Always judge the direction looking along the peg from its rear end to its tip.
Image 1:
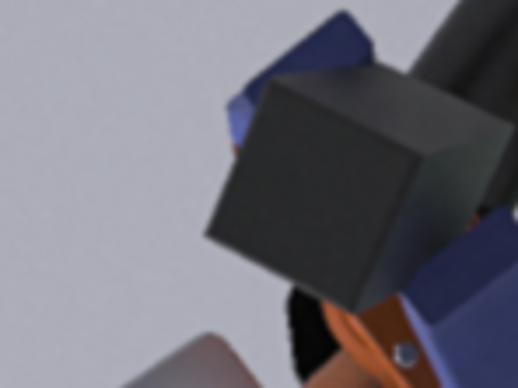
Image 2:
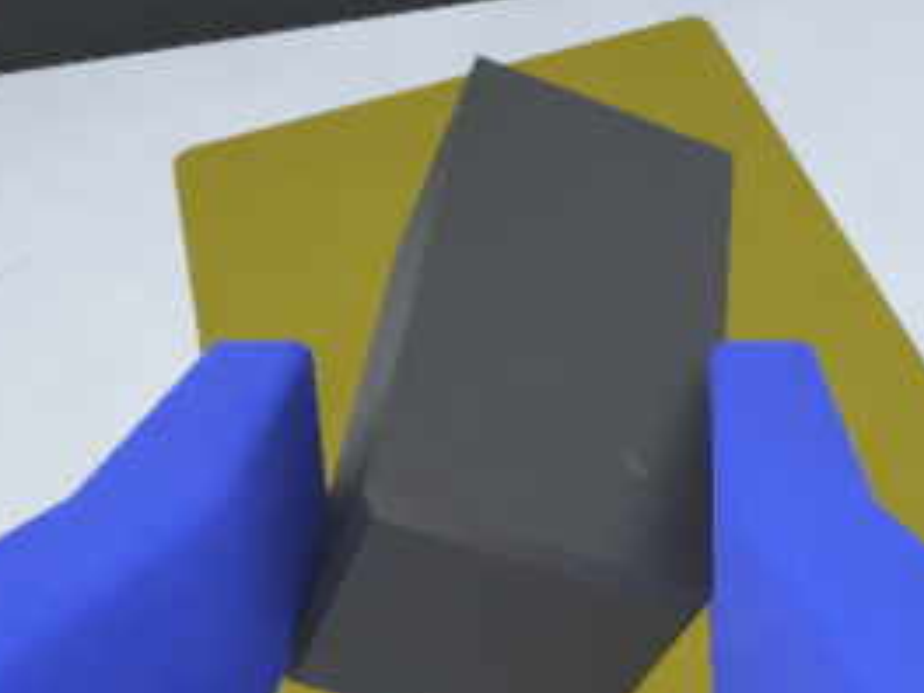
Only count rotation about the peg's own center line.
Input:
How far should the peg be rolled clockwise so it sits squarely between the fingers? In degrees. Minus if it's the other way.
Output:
-24
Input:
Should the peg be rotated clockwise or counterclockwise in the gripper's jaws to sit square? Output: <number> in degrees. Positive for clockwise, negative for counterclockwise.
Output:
-24
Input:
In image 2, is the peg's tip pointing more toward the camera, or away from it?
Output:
away
